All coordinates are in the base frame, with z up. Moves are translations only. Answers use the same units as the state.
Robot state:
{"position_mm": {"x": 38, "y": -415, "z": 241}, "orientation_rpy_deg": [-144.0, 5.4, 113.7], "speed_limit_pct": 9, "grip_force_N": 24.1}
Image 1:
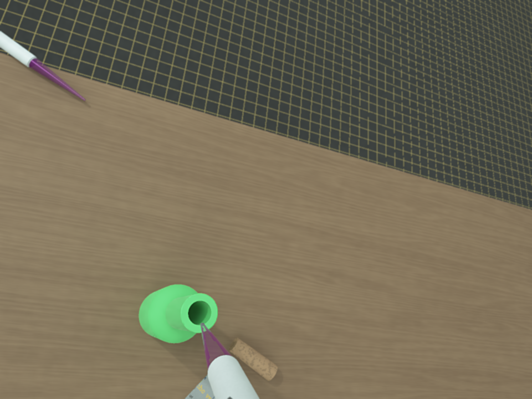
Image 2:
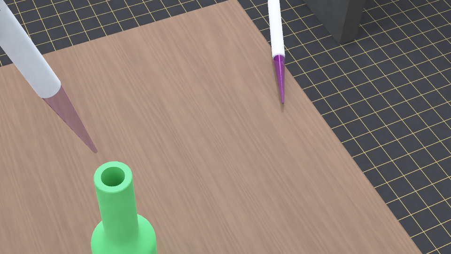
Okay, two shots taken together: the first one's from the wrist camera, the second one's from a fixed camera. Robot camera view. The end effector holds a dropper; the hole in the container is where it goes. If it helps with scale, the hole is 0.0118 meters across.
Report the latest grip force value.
24.1 N

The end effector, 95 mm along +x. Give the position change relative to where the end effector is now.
{"x": 95, "y": 0, "z": 0}
